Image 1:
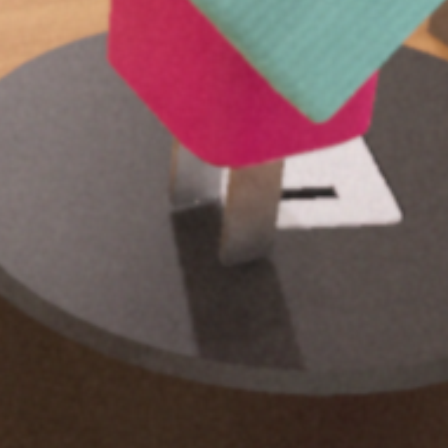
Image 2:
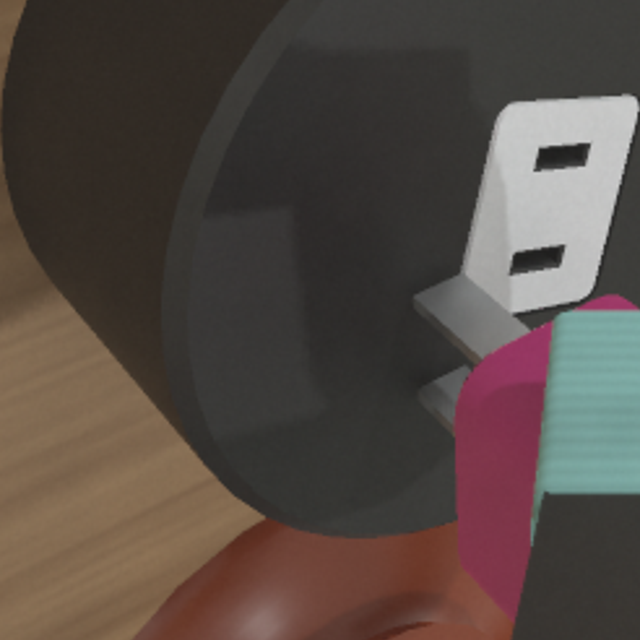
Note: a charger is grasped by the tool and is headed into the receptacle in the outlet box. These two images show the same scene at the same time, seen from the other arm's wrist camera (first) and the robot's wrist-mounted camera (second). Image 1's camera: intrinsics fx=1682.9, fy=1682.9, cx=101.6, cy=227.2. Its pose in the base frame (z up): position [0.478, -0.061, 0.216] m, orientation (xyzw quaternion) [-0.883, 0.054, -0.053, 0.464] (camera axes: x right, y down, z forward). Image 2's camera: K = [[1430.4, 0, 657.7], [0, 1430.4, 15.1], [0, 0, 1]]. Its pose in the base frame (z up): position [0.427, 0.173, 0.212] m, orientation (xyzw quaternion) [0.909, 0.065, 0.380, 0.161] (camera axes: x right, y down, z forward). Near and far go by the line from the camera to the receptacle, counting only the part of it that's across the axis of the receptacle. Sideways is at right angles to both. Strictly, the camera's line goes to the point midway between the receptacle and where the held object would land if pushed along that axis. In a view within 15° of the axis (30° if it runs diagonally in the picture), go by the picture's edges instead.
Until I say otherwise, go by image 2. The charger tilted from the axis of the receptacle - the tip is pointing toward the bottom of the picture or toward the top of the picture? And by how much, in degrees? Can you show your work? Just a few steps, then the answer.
Tip at [438, 335]
10 mm back along its center line: [492, 385]
If it were straight, that would be at [492, 382]
The difference has a component of 2.5 px toward the bottom of the picture
At about 10.0 px/mm, that's 2.5 / 10.0 = 0.2 mm
Its tail end leans asin(0.2 / 10) = 1° that way, so its tip points toward the top of the picture
Answer: Up, 1°
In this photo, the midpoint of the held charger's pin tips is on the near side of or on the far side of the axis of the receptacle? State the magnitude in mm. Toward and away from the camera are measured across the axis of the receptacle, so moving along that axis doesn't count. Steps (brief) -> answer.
Image 2: tip at [438, 335], receptacle at [550, 208]
Image 1: tip at [219, 228], receptacle at [294, 165]
Let g be the gap along the axis, d the offset away from image 2's camera, and s the offset downward in image 2
s ≈ 18.1 mm
In image 2 it looks -2.2 mm out along the axis: 0.75 g + 0.65 d - 0.05 s = -2.2
In image 1 it looks -7.7 mm across the axis (right is positive): 0.95 d - 0.3 s = -7.7
Solving: g = 0.3 mm, d = -2.4 mm
Answer: Near side, 2.4 mm
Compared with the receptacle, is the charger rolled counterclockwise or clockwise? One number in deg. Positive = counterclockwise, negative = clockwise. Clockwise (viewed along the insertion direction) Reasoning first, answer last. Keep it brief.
Across its tip, its midline runs from [413, 347] to [462, 323]
Matched to the receptacle, that would run from [414, 340] to [461, 330]
So it's rolled about 17° counterclockwise
Answer: 17
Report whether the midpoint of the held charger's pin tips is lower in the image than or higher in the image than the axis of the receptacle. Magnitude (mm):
Lower, 18.1 mm
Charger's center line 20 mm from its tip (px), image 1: [235, 82]
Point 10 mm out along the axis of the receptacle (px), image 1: [302, 95]
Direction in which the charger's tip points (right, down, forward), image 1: [-0.05, 0.81, 0.59]
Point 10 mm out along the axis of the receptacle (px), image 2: [607, 248]
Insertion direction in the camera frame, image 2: [-0.67, -0.34, 0.66]
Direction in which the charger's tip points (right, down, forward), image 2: [-0.66, -0.37, 0.65]
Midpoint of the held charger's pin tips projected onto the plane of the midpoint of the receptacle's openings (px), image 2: [436, 333]
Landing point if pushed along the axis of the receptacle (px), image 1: [219, 231]
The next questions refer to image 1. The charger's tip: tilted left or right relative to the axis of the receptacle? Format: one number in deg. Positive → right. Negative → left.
0
